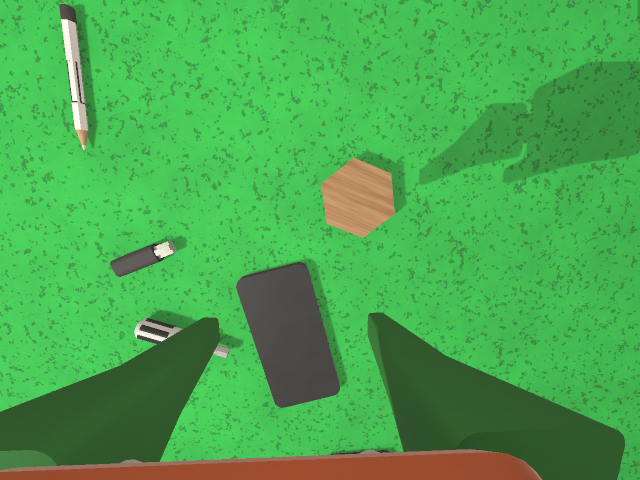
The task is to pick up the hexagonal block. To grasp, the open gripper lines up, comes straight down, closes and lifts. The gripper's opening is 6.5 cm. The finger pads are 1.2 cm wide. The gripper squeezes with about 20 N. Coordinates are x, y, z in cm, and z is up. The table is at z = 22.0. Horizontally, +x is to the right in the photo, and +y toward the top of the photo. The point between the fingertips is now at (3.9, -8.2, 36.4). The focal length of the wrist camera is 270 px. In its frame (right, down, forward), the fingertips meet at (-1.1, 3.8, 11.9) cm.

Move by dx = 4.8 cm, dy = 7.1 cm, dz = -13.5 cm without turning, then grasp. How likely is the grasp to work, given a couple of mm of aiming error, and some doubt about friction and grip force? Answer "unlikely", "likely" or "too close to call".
too close to call

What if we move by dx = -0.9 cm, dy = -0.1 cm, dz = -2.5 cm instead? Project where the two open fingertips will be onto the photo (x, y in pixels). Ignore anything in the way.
(217, 306) and (340, 302)

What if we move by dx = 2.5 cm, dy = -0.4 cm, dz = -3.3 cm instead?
(284, 303) and (399, 300)

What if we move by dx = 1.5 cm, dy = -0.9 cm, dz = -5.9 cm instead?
(274, 295) and (372, 292)

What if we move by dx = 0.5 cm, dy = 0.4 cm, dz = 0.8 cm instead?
(224, 330) and (384, 325)

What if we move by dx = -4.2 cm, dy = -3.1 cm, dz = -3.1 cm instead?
(166, 352) and (281, 349)

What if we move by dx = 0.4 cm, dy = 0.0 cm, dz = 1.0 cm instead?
(221, 342) and (383, 337)

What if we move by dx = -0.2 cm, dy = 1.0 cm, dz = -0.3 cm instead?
(215, 304) and (362, 300)

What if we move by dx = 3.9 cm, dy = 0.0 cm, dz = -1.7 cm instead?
(309, 310) and (438, 307)
